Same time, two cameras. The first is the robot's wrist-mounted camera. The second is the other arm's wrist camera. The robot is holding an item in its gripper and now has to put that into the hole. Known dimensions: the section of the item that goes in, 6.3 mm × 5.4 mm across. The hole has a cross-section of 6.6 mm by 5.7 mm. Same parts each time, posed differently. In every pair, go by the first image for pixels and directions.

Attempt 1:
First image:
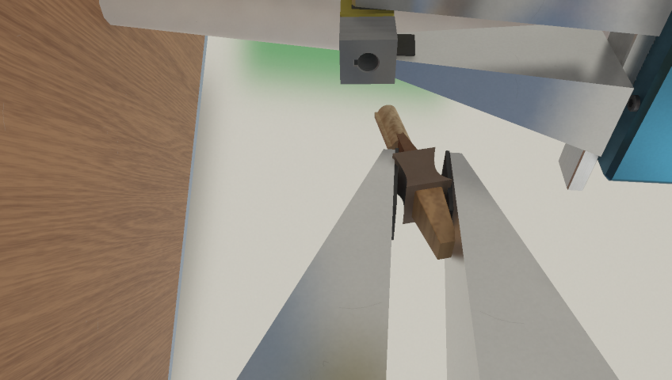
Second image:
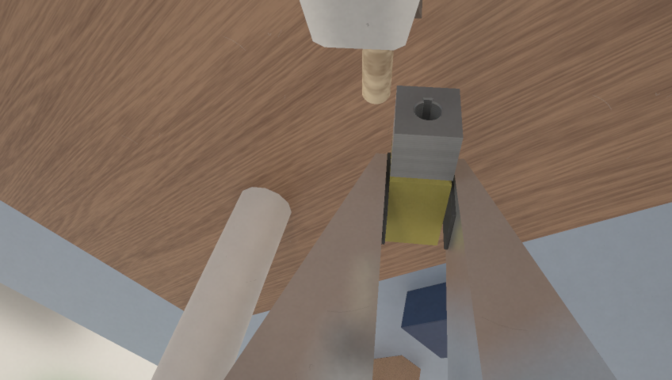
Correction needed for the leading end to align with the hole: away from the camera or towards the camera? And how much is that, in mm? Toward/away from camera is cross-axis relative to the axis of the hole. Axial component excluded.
11 mm towards
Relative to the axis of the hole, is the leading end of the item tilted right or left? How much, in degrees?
12° left
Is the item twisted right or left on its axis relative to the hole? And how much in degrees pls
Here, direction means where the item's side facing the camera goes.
0°
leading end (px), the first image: [386, 112]
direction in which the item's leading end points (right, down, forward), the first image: [-0.19, -0.70, 0.69]

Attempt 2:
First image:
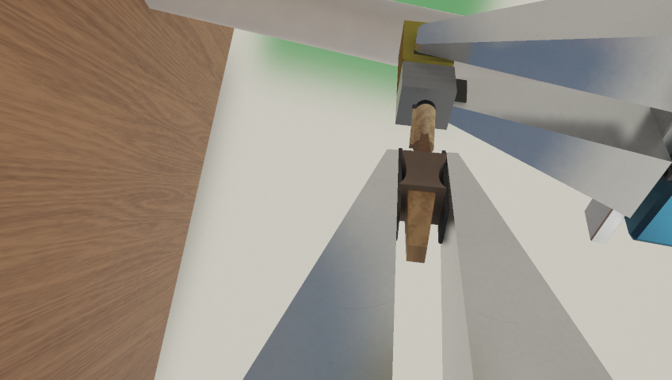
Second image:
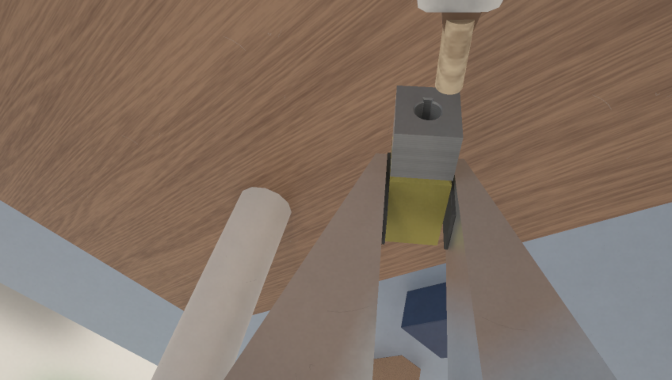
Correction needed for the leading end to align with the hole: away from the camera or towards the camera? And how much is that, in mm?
3 mm away
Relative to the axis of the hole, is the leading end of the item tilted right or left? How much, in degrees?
3° right
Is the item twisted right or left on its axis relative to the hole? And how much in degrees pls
5° left
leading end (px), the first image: [425, 111]
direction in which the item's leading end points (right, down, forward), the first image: [0.16, -0.72, 0.68]

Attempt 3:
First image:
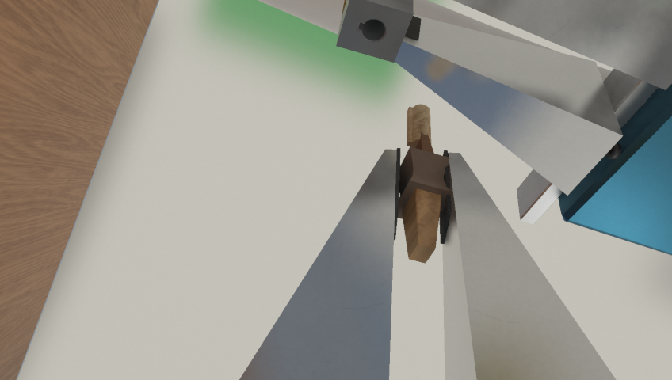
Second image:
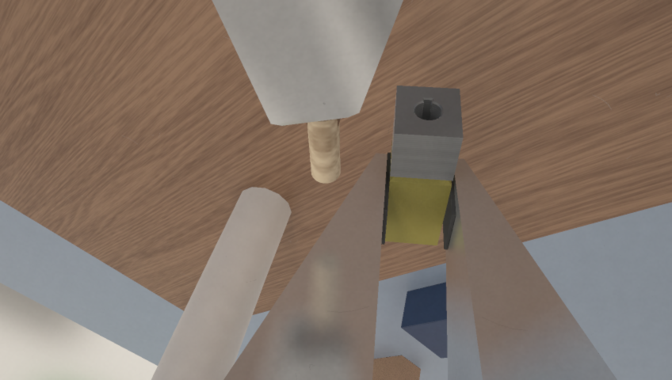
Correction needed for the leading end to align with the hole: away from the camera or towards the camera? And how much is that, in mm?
25 mm towards
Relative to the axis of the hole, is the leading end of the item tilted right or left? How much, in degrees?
1° right
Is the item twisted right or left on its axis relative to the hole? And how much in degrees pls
0°
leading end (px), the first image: [420, 111]
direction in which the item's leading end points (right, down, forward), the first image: [0.11, -0.72, 0.69]

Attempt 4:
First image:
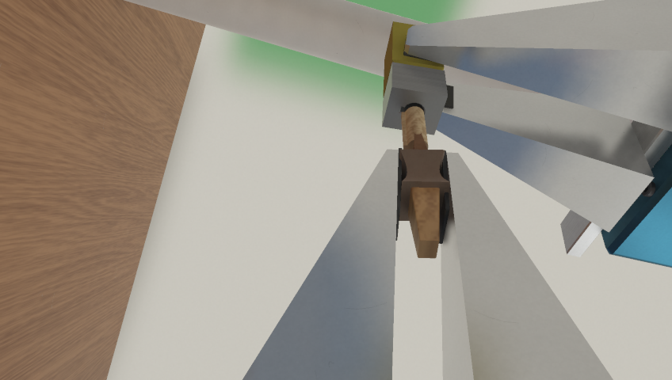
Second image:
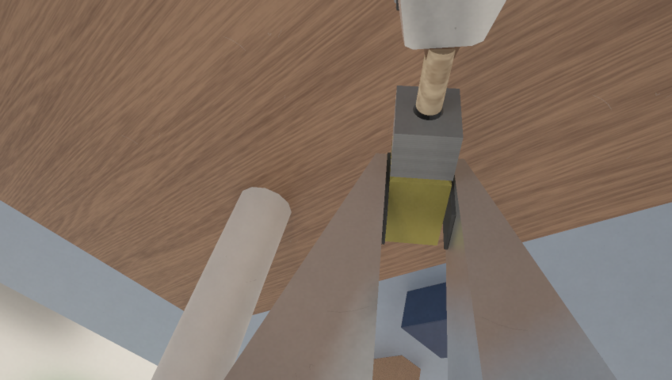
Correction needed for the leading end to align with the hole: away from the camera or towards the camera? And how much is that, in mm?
0 mm
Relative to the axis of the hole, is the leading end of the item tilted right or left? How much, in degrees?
2° left
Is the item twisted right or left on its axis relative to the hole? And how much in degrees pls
9° left
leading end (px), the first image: [414, 114]
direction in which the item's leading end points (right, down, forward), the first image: [0.06, -0.68, 0.73]
